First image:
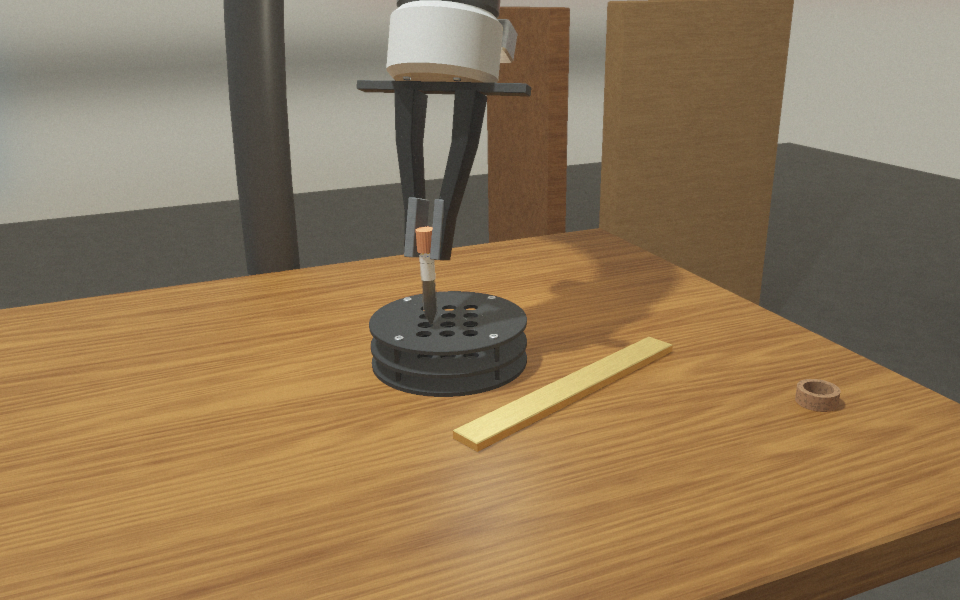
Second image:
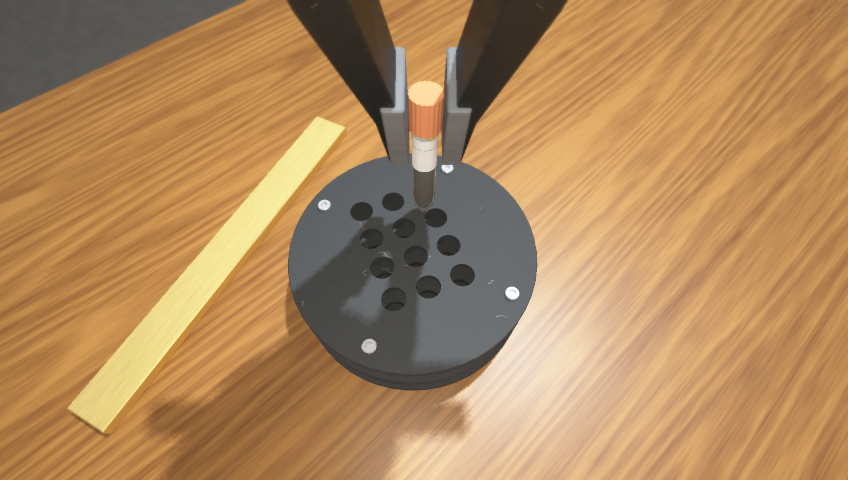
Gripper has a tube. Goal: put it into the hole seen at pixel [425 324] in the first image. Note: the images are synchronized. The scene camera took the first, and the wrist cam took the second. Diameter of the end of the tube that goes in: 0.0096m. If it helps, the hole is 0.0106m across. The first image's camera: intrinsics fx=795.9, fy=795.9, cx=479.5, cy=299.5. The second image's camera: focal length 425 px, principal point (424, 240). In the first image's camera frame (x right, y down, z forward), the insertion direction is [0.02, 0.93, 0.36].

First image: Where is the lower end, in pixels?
(431, 324)

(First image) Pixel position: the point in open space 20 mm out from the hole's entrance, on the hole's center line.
(423, 297)

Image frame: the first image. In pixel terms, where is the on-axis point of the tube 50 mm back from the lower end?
(426, 253)

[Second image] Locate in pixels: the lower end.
(423, 210)

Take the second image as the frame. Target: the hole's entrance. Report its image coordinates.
(435, 217)

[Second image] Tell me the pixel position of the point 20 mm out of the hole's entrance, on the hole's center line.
(436, 192)

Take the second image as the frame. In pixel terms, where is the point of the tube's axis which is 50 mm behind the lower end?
(425, 130)

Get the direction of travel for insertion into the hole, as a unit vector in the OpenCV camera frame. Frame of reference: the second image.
[0.00, 0.49, 0.87]

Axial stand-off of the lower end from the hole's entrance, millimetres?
2.4 mm

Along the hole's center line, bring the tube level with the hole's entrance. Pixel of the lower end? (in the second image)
(423, 213)

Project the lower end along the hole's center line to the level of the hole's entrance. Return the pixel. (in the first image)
(431, 327)

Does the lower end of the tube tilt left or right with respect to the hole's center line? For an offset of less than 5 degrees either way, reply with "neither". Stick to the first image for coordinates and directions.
neither

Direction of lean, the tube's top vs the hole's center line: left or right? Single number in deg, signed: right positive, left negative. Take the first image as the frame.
-1

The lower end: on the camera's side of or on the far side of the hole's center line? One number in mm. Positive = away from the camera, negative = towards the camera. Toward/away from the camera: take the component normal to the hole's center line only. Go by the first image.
-4.8

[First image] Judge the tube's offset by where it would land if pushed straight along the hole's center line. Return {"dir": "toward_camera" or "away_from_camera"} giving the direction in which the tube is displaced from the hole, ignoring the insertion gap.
{"dir": "toward_camera"}

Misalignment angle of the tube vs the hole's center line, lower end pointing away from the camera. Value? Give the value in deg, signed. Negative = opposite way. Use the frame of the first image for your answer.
1
